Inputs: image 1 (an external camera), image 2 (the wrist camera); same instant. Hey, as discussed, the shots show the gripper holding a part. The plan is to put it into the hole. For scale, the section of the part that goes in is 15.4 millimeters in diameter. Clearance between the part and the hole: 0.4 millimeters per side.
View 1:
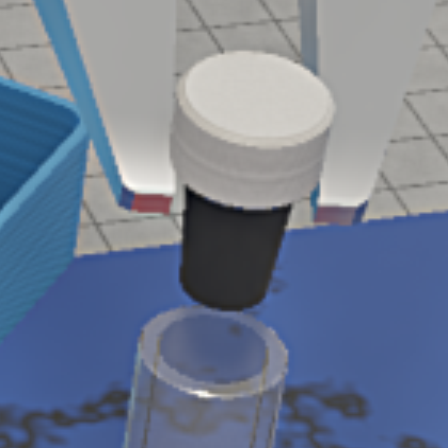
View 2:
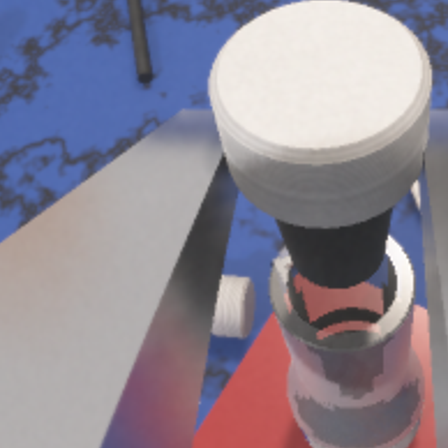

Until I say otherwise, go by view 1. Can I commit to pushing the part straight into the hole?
No. Tilt the part's top 3° away from the viewer, pivoting on its tip. Then push it straight in.
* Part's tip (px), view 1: (223, 282)
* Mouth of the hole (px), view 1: (213, 349)
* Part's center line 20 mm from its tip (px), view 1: (242, 173)
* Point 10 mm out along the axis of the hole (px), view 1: (222, 294)
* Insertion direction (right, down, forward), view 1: [-0.07, 0.81, 0.58]
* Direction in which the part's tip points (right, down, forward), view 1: [-0.08, 0.78, 0.62]
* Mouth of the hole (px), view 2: (341, 282)
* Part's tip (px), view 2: (337, 246)
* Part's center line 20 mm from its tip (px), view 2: (327, 156)
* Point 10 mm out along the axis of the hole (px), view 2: (338, 252)
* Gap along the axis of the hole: 12.1 mm
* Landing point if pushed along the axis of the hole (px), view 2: (342, 282)
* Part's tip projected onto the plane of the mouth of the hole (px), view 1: (213, 348)
